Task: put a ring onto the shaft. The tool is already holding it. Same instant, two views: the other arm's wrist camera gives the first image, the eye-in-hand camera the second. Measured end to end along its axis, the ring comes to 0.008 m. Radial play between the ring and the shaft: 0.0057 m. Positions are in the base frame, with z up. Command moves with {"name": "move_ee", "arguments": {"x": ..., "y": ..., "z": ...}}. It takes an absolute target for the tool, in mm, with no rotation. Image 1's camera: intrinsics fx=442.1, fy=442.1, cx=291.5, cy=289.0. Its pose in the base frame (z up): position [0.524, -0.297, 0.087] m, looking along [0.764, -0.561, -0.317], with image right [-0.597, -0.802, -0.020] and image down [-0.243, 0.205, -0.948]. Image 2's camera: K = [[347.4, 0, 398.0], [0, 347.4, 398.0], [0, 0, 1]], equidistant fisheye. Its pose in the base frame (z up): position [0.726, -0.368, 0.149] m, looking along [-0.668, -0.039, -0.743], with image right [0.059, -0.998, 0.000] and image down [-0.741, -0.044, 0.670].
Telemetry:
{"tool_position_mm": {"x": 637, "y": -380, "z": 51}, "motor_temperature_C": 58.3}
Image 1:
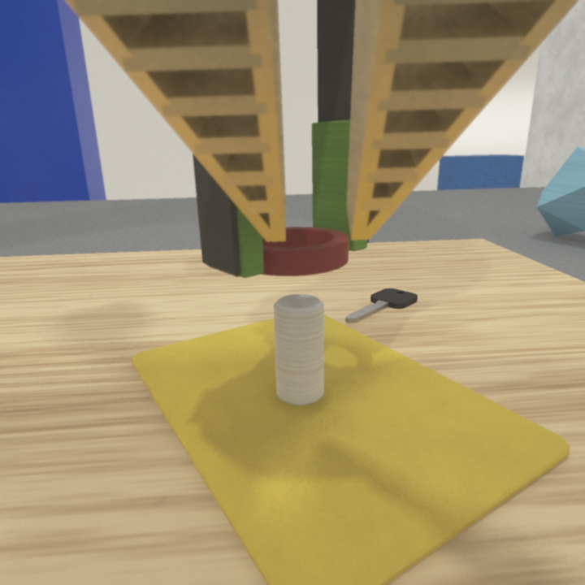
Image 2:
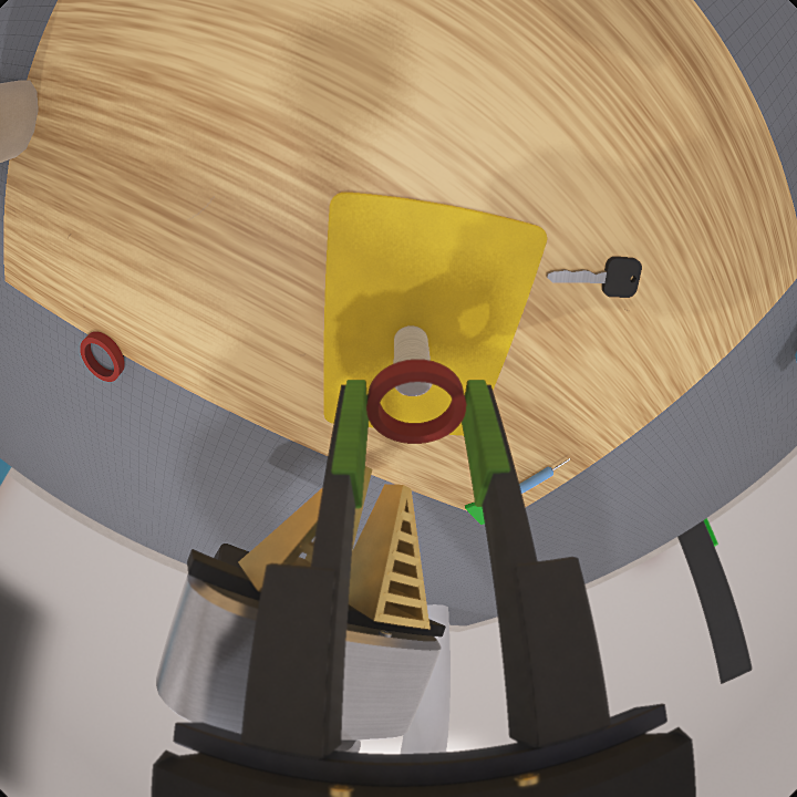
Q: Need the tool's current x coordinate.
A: 637

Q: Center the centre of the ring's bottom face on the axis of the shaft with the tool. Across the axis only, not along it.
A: {"name": "move_ee", "arguments": {"x": 633, "y": -380, "z": 51}}

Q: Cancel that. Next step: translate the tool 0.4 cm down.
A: {"name": "move_ee", "arguments": {"x": 637, "y": -380, "z": 47}}
